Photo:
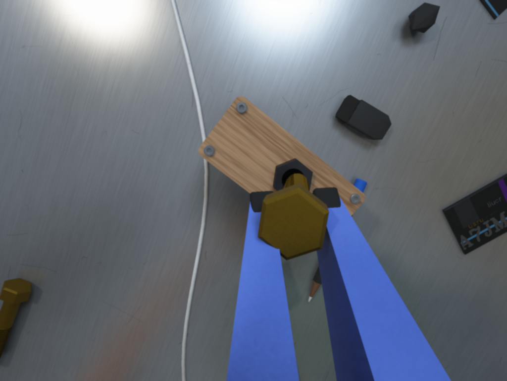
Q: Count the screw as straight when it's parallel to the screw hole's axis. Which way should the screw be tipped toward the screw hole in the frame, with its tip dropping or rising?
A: rising
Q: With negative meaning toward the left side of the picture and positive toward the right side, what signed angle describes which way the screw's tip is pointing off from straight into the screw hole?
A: +10°
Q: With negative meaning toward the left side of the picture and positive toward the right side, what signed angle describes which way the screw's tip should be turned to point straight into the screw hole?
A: -10°
